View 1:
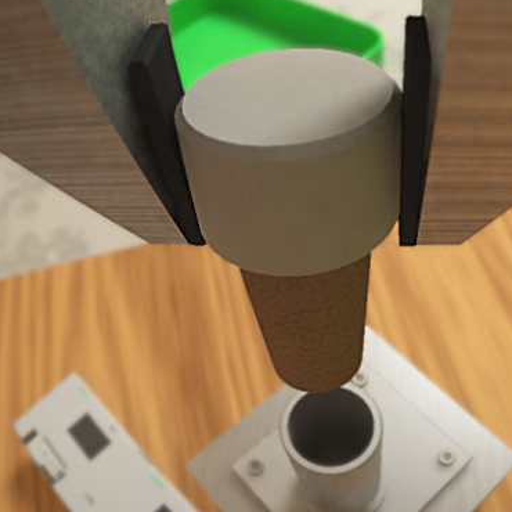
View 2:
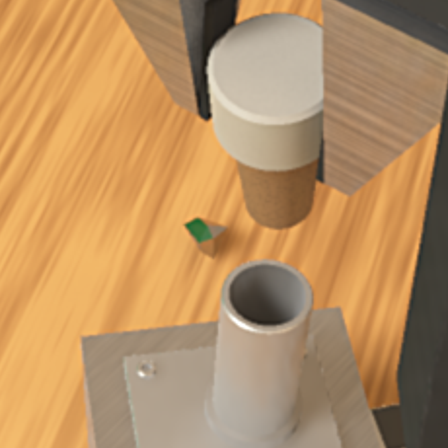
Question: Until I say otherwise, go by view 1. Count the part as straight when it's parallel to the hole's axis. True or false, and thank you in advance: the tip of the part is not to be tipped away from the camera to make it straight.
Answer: False
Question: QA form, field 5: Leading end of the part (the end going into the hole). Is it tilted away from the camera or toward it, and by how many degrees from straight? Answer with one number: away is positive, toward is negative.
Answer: -11°
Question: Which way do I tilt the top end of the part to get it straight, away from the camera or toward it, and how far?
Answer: Toward the camera, 11 degrees
